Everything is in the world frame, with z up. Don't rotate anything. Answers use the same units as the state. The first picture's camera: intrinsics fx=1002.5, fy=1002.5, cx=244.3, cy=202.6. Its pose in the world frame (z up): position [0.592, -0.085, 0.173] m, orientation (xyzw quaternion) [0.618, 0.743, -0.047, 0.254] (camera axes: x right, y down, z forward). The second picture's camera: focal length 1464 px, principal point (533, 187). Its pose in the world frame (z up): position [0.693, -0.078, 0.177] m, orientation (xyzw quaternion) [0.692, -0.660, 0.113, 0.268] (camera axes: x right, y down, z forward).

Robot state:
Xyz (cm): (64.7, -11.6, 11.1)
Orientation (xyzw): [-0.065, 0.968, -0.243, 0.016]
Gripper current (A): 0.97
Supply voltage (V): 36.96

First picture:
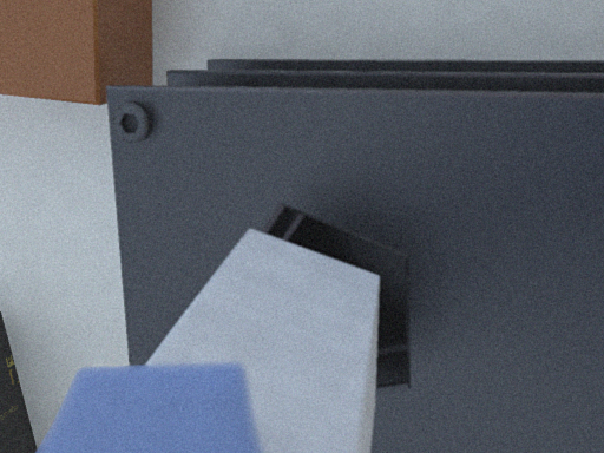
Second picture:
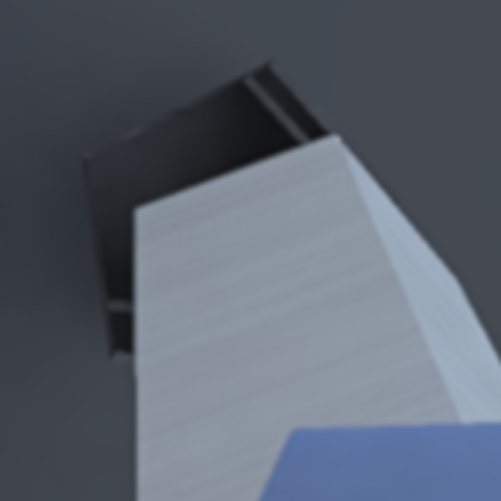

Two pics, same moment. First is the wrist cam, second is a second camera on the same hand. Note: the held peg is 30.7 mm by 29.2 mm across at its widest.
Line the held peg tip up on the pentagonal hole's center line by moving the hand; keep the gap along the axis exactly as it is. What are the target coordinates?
(64.9, -11.6, 11.1)
